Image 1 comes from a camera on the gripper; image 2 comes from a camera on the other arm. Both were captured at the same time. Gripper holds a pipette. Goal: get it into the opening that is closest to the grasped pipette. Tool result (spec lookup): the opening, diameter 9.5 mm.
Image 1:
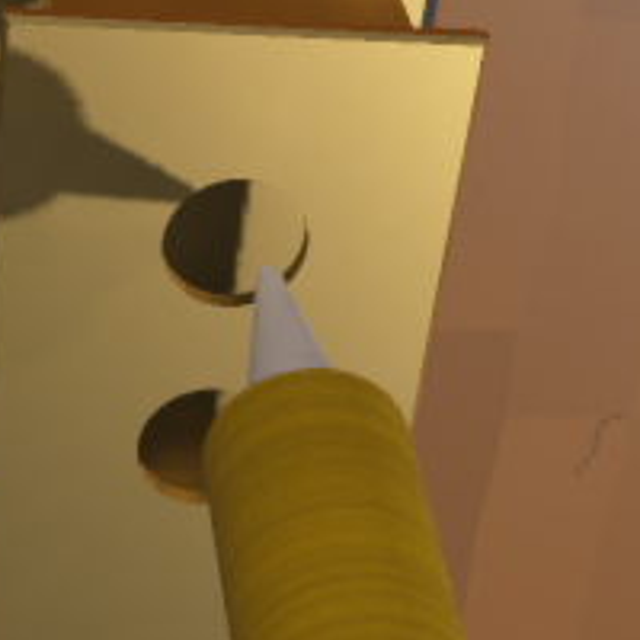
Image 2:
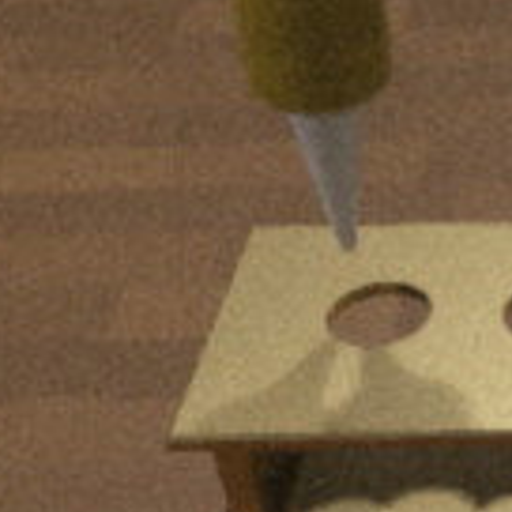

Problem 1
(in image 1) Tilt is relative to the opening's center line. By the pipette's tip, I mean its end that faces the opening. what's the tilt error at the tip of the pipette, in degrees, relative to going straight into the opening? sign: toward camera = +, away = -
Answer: +2°
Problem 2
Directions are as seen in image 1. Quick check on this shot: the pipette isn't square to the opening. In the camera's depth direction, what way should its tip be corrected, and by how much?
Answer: Away from the camera, 2°
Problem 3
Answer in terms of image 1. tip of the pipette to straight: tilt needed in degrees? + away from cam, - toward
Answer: +2°
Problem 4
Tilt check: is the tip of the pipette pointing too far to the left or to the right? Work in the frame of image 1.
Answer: right
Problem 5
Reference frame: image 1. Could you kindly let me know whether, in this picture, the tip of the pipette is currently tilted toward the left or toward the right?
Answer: The tip is tilted toward the right.
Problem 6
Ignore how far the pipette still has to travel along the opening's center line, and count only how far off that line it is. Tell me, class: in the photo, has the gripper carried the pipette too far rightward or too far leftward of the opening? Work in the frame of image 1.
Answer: It has carried it too far rightward.
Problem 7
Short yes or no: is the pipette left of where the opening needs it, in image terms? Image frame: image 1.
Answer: No
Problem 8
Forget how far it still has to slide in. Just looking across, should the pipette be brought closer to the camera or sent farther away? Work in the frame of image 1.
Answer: farther away
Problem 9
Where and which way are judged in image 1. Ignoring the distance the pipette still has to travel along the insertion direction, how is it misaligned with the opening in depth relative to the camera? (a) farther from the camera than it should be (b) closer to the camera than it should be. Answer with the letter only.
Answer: b
